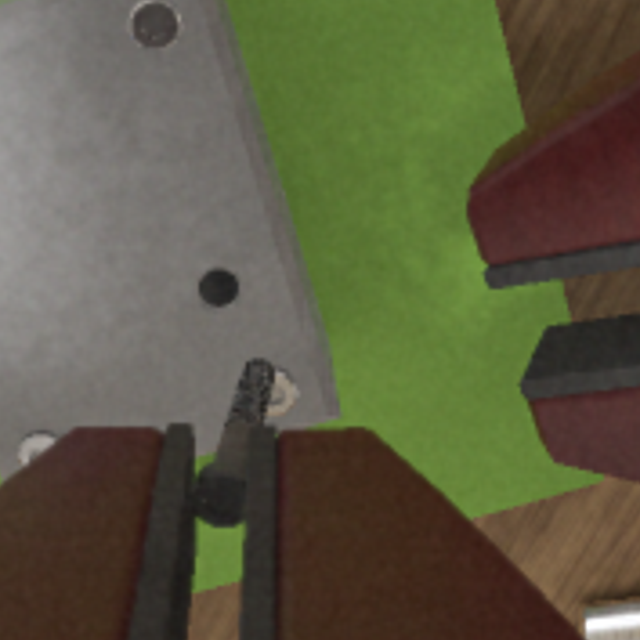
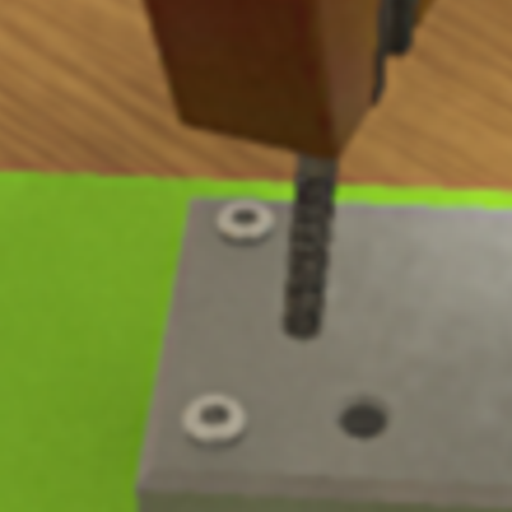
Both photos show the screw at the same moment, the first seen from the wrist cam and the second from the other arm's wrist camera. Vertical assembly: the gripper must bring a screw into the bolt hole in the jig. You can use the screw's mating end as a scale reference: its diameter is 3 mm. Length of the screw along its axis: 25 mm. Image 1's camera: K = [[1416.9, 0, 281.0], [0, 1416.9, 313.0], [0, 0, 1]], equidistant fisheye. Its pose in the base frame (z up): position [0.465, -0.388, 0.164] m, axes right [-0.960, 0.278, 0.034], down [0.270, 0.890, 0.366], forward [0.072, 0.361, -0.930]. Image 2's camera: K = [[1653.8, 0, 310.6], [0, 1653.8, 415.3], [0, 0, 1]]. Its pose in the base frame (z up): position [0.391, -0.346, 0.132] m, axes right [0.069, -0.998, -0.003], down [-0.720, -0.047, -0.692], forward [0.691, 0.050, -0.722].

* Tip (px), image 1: (259, 373)
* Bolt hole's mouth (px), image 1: (218, 289)
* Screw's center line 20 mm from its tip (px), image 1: (229, 472)
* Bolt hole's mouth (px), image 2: (363, 416)
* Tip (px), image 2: (301, 329)
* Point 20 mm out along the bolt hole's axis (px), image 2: (368, 212)
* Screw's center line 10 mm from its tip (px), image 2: (312, 210)
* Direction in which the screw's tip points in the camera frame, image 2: [-0.08, 0.76, 0.64]
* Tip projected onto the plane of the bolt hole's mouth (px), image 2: (302, 436)
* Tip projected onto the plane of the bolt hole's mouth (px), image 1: (257, 325)
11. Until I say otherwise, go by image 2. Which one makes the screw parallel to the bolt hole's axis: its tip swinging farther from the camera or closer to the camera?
Farther
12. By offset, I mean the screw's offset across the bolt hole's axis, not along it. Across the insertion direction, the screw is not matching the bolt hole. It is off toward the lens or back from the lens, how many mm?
Toward the lens, 2.2 mm.
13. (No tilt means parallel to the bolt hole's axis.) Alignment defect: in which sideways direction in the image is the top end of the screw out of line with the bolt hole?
Right
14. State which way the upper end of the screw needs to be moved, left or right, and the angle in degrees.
Left, 5 degrees
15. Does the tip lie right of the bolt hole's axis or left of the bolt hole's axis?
Left
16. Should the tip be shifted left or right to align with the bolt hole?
Right
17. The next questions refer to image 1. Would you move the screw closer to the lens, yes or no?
Yes
